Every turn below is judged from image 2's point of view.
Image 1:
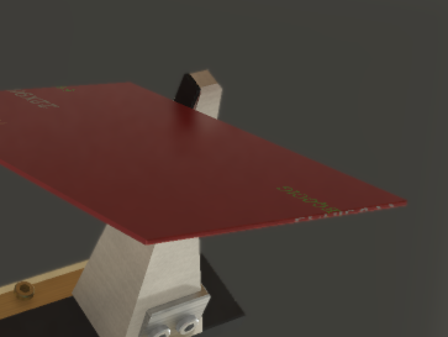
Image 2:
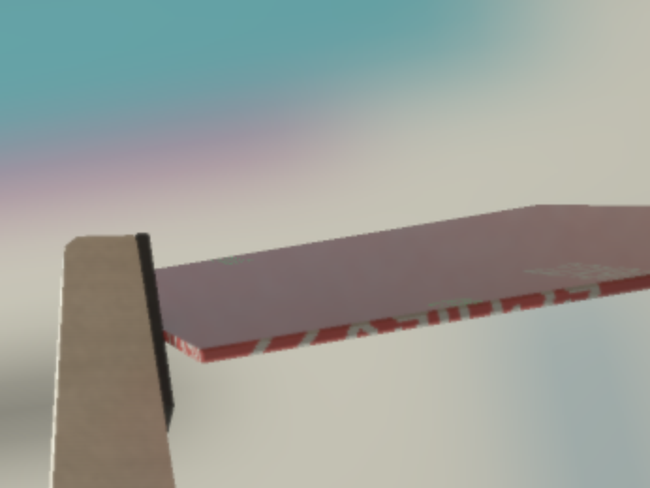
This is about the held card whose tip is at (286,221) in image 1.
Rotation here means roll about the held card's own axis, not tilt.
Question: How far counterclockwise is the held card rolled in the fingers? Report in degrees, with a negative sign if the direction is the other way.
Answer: +8

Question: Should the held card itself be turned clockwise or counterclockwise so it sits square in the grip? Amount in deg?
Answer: 8° clockwise
